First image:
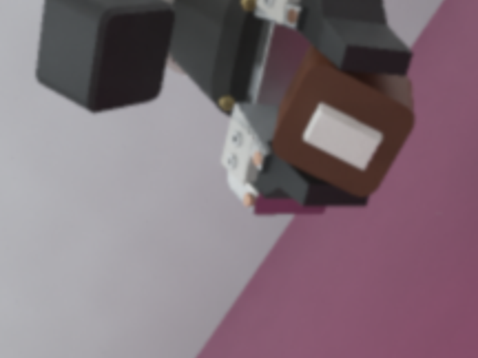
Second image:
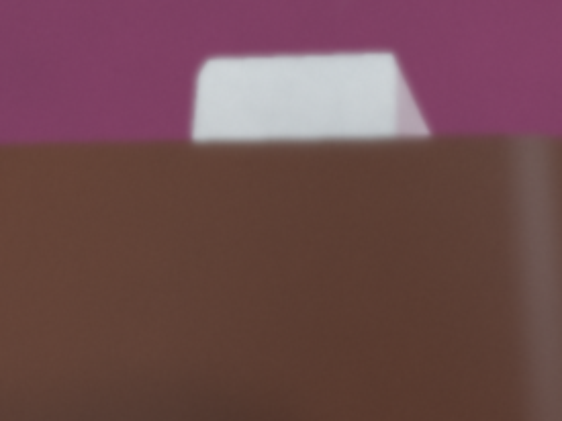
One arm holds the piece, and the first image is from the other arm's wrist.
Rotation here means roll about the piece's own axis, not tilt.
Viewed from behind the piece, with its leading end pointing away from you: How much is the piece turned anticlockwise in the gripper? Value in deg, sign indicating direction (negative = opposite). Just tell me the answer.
+11.9
